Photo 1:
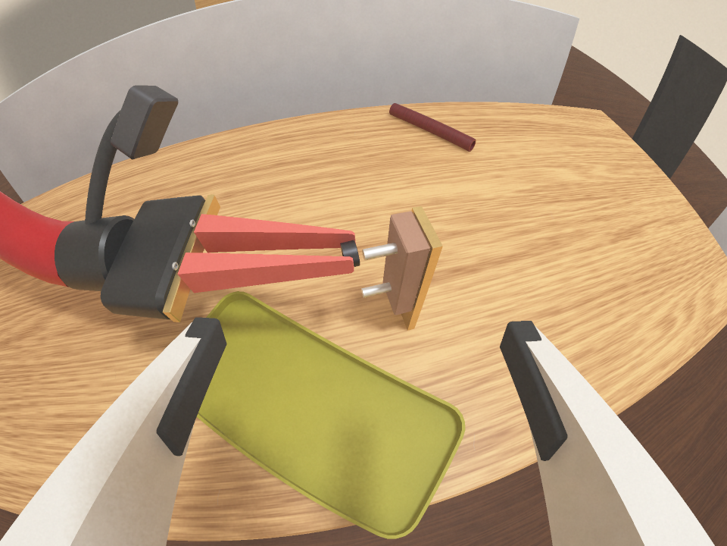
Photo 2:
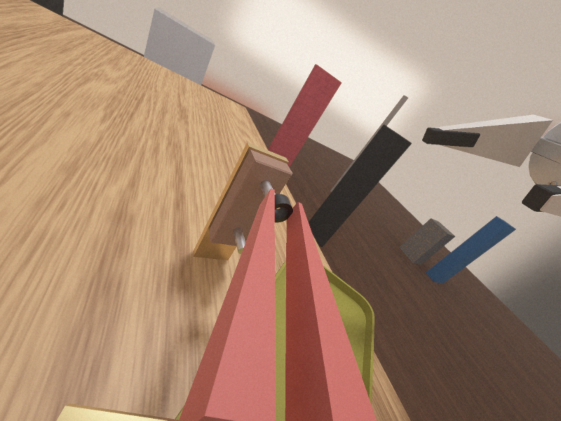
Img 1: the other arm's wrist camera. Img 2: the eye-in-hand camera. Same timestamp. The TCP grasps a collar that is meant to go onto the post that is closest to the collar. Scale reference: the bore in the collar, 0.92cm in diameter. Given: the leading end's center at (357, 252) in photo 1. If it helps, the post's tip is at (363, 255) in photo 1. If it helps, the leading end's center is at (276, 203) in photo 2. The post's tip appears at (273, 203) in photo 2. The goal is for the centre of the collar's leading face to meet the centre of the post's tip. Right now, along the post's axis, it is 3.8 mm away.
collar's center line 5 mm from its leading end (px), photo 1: (348, 254)
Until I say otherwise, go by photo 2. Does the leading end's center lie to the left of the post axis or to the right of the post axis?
right
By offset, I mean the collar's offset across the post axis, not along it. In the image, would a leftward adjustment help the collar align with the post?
Yes
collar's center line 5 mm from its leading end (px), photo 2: (278, 209)
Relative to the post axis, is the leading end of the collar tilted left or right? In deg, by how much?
3.7 degrees right
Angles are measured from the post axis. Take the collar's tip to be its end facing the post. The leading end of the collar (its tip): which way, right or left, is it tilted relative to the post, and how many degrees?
Right, 3.7°
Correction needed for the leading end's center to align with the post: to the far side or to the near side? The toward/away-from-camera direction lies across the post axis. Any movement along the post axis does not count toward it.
far side
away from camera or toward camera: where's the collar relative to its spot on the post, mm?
toward camera, 2.2 mm
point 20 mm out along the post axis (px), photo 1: (330, 262)
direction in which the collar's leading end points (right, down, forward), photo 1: [0.97, -0.23, 0.08]
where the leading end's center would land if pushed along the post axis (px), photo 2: (274, 199)
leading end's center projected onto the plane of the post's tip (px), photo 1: (363, 251)
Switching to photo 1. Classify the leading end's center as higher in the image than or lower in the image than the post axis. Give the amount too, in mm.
2.0 mm higher
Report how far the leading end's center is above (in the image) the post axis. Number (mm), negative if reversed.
2.0
